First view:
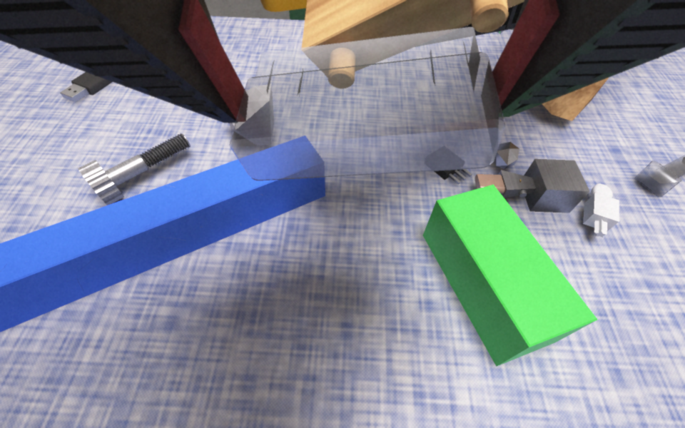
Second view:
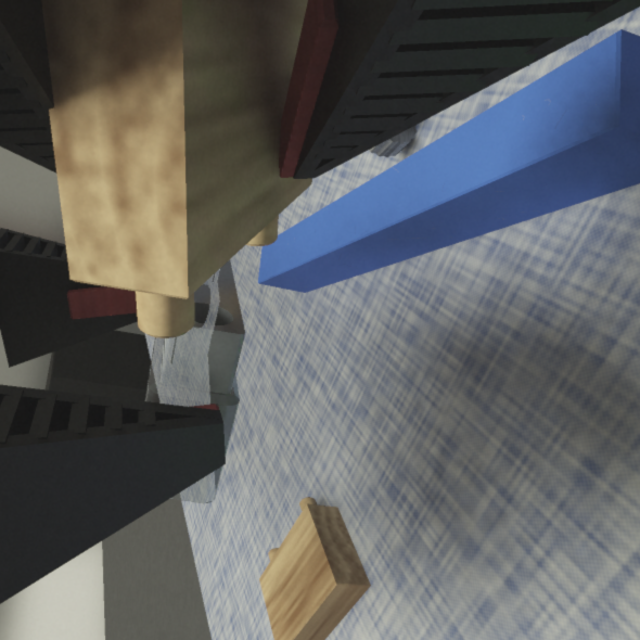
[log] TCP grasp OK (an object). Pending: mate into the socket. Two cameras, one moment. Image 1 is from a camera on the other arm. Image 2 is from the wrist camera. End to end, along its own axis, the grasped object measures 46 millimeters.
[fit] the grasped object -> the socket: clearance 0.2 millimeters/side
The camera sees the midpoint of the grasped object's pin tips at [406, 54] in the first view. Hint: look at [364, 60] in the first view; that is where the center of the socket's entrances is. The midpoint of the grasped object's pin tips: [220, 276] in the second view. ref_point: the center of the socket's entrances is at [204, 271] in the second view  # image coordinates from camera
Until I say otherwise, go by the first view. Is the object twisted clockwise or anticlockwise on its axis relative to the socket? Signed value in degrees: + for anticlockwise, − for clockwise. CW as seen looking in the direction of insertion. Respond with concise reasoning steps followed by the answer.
Across its leading end, its midline runs from [330, 85] to [507, 13]
Matched to the socket, that would run from [316, 62] to [506, 46]
So it's rolled about 23° clockwise
Answer: -23
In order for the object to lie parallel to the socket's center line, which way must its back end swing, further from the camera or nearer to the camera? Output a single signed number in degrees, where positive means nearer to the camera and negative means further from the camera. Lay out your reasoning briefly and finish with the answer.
Leading end at [406, 54]
10 mm back along its center line: [406, 24]
If it were straight, that would be at [404, 30]
The difference has a component of 6.9 px nearer to the camera
At about 3.62 px/mm, that's 6.9 / 3.62 = 1.9 mm
Its back end leans asin(1.9 / 10) = 11° that way, so its leading end points further from the camera
Answer: -11
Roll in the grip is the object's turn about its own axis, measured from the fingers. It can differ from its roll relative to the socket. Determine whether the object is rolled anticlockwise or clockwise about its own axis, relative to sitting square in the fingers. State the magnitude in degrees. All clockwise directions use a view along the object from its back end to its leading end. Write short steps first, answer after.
Across its leading end, its midline runs from [330, 85] to [507, 13]
Square in the fingers, that would run from [316, 62] to [506, 46]
So it's rolled about 23° clockwise
Answer: clockwise, 23°
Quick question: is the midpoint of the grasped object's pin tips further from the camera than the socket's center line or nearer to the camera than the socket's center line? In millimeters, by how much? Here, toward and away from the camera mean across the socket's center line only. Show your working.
The first view: leading end at [406, 54], socket at [364, 60]
The second view: leading end at [220, 276], socket at [204, 271]
Let g be the gap along the axis, d the offset away from the first view's camera, and s the offset to the right in the first view
s ≈ 10.5 mm
In the first view it looks 1.4 mm out along the axis: 0.59 g - 0.8 d + 0.08 s = 1.4
In the second view it looks -0.4 mm out along the axis: 0.95 g + 0.04 d - 0.31 s = -0.4
Solving: g = 2.9 mm, d = 1.5 mm
Answer: further, 1.5 mm
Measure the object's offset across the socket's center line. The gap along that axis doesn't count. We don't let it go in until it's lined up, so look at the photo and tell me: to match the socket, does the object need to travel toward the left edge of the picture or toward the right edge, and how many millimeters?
Toward the left edge, 10.5 mm
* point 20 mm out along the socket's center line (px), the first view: [365, 14]
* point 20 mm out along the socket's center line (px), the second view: [226, 159]
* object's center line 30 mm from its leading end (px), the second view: [221, 73]
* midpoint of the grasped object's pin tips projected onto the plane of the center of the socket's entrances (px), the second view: [216, 293]
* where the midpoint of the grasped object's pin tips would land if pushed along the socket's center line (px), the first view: [406, 62]
